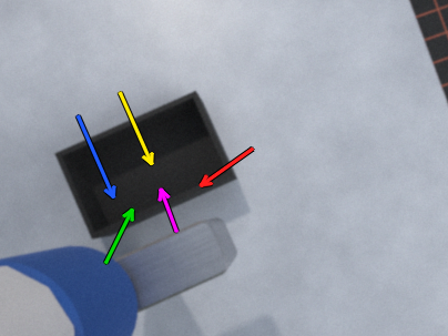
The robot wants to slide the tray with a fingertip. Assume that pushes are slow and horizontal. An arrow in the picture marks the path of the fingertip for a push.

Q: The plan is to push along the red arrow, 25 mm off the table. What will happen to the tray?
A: It slides, and turns clockwise by about 15° (seen from above).
